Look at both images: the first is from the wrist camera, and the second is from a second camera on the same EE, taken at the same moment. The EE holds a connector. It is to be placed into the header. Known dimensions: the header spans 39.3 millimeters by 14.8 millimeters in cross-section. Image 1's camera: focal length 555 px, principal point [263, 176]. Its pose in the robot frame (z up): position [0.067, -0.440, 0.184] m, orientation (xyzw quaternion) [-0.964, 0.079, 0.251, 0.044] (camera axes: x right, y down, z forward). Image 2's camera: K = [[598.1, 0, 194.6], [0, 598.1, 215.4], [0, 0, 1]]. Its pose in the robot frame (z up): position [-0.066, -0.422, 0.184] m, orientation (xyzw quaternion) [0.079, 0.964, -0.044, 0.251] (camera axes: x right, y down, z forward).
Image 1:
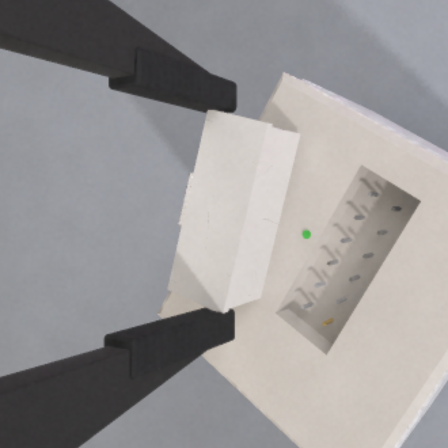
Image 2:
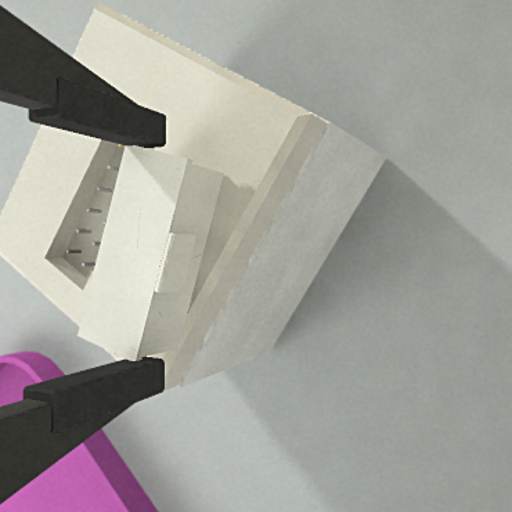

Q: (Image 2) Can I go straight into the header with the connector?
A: No. Turn the connector 16° clockwise, as seen from its rear end. Move the connector 9.9 mm up in the image and 22.5 mm farther from the camera. Then guide it straight in.
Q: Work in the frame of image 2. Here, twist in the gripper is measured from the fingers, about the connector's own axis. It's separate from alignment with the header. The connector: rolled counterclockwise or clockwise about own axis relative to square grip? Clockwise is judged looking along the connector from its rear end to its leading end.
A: clockwise
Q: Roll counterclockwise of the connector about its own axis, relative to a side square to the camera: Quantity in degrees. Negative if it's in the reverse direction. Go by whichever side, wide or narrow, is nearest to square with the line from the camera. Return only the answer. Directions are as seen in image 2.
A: -15
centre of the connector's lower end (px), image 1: [254, 208]
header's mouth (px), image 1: [343, 260]
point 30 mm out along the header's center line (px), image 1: [278, 276]
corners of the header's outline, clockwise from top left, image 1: [361, 164], [421, 201], [326, 355], [275, 313]
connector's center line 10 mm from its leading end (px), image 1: [231, 209]
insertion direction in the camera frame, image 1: [0.49, 0.05, 0.87]
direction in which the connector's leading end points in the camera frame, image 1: [0.49, 0.02, 0.87]
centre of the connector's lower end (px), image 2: [173, 252]
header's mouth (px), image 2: [97, 205]
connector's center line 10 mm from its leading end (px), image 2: [148, 251]
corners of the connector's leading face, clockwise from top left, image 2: [169, 159], [224, 173], [178, 348], [126, 325]
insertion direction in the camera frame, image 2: [0.49, 0.05, 0.87]
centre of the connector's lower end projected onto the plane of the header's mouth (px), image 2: [175, 252]
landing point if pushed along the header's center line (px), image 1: [255, 208]
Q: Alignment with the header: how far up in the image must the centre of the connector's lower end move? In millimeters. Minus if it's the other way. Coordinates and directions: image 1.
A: -13.6
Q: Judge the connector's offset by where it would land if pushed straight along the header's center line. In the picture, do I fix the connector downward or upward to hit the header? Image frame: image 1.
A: Fix it downward in the picture.
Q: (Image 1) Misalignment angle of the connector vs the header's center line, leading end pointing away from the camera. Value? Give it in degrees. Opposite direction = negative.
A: 0
